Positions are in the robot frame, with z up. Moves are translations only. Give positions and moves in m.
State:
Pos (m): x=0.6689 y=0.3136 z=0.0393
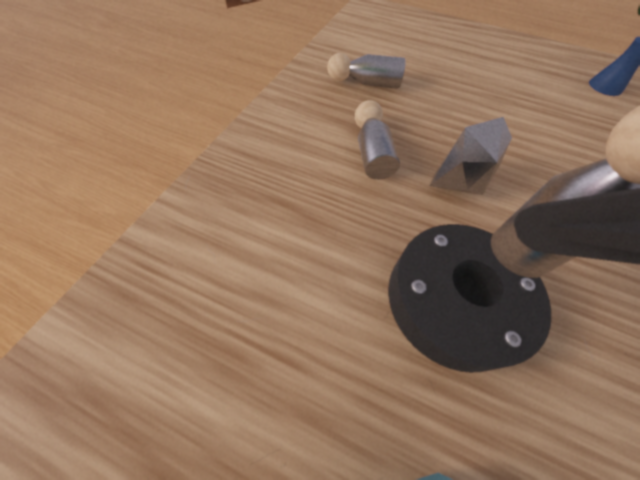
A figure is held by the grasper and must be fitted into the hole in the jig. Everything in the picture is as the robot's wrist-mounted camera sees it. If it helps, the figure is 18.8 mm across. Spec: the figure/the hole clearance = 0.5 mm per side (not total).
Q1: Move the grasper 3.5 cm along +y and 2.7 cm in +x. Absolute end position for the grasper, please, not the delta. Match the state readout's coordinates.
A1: x=0.6959 y=0.3486 z=0.0393
